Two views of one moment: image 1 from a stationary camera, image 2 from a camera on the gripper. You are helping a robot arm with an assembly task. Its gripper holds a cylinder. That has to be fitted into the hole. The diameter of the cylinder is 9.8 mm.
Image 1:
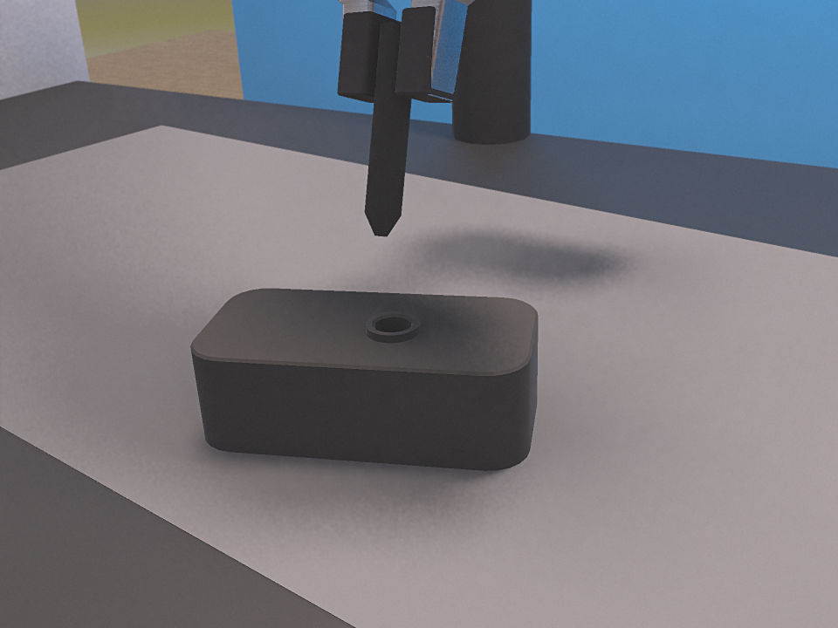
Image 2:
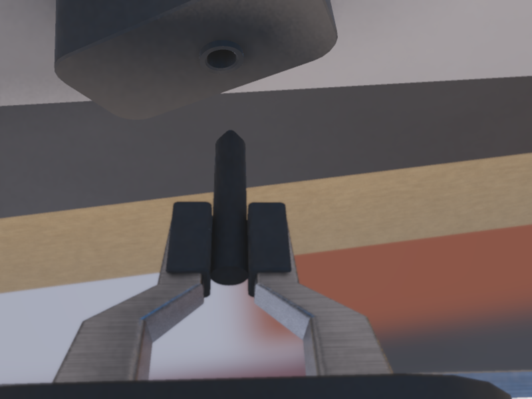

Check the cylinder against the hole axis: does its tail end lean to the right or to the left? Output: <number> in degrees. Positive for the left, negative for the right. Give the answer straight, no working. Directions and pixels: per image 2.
5

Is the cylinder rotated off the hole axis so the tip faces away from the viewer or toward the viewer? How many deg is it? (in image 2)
21° away

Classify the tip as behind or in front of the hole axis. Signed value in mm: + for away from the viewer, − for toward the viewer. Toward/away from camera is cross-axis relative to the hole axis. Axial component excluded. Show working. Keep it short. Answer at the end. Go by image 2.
Image 2: tip at [230, 133], hole at [221, 60]
Image 1: tip at [380, 236], hole at [392, 323]
Let g be the gap along the axis, d the offset away from image 2's camera, and s the offset to the right in image 2
s ≈ 0.1 mm
In image 2 it looks 23.4 mm out along the axis: 0.8 g + 0.6 d = 23.4
In image 1 it looks 23.1 mm out along the axis: 0.9 g - 0.35 d - 0.26 s = 23.1
Solving: g = 26.9 mm, d = 3.1 mm
So: 3.1
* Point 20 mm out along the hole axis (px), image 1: [388, 256]
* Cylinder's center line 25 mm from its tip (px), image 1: [389, 141]
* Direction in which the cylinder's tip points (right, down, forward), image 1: [-0.09, 0.99, 0.09]
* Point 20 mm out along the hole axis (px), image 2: [227, 111]
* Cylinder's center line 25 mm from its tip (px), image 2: [230, 189]
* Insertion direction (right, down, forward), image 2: [-0.13, -0.94, 0.32]
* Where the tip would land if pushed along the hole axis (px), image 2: [222, 66]
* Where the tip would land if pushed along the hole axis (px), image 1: [386, 327]
